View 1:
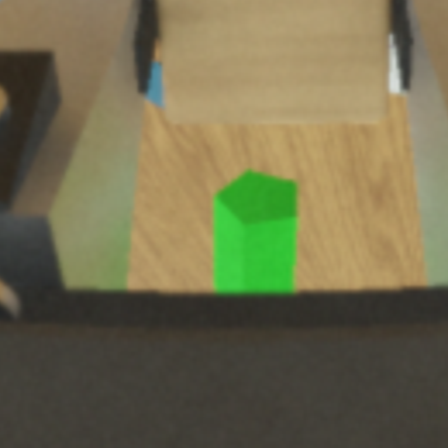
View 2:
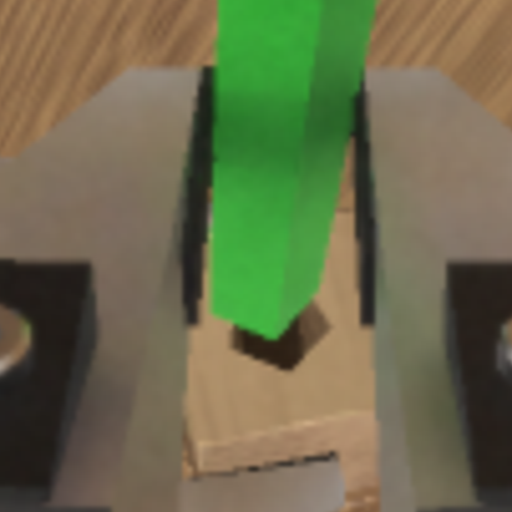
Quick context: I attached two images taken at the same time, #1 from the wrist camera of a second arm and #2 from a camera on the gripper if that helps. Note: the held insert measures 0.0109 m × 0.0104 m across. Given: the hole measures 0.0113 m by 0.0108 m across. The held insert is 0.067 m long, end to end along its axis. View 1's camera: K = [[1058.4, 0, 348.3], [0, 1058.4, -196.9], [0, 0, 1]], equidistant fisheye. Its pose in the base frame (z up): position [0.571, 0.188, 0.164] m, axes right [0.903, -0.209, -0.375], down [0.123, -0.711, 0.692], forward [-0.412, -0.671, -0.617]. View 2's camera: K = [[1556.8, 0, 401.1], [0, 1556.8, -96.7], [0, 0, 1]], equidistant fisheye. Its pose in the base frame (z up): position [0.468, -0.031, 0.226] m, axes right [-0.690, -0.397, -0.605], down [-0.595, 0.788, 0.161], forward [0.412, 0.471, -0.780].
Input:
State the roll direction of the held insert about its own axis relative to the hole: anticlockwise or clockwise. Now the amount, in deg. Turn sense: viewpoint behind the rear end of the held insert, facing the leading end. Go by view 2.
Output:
anticlockwise, 1°
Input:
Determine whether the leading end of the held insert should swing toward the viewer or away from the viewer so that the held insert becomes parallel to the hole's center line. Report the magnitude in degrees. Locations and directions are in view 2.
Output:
toward, 3°
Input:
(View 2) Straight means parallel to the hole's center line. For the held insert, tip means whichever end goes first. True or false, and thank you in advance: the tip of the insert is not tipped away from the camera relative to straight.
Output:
False
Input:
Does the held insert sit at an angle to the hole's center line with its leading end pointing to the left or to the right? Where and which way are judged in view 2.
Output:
left
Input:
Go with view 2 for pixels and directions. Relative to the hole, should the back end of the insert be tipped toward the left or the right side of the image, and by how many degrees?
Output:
Toward the left side, 4 degrees
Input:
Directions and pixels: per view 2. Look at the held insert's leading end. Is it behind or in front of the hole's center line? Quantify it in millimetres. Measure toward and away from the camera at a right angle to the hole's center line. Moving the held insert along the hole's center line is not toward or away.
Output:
in front, 2.9 mm
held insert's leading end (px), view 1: (260, 197)
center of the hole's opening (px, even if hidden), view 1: (277, 70)
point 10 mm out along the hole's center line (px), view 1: (279, 140)
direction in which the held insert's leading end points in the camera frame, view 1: [0.06, -0.94, -0.33]
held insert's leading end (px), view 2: (260, 285)
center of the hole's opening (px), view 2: (277, 322)
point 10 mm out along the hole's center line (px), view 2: (274, 286)
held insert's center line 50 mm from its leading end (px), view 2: (287, 28)
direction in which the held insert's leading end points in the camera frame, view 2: [-0.12, 0.57, 0.81]
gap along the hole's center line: 17.2 mm
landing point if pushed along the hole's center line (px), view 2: (265, 348)
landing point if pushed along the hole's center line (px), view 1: (254, 78)
